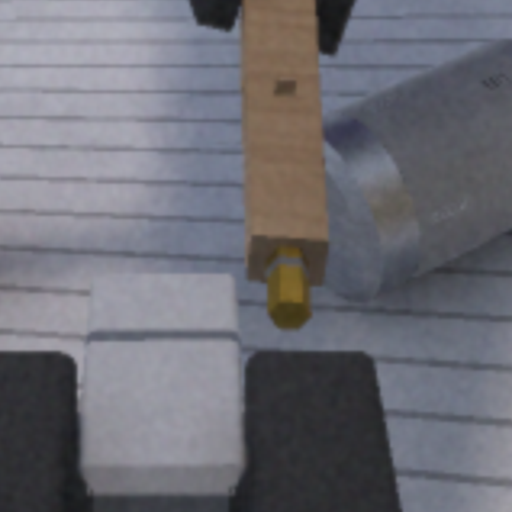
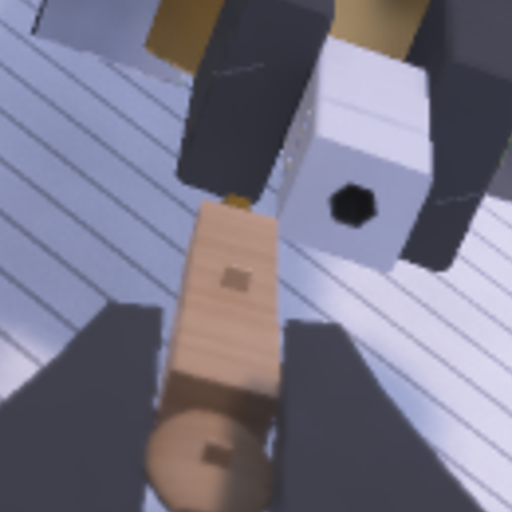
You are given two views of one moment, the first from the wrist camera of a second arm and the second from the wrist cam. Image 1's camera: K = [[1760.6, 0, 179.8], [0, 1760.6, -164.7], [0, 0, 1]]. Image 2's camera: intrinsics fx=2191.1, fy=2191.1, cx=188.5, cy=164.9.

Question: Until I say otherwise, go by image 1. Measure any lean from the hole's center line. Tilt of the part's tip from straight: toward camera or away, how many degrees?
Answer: Away, 10°

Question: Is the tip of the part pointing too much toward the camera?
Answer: No

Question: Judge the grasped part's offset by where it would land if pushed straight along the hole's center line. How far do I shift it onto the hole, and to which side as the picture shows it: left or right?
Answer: 9.9 mm to the left

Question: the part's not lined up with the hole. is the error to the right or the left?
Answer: to the right

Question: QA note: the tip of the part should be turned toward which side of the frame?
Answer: Right

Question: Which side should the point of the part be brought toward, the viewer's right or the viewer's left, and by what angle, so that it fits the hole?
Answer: The viewer's right, 2°

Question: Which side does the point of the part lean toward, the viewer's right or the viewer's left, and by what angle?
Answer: The viewer's left, 2°

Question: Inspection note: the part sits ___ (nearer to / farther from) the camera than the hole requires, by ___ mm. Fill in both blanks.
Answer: Farther from, 2.3 mm
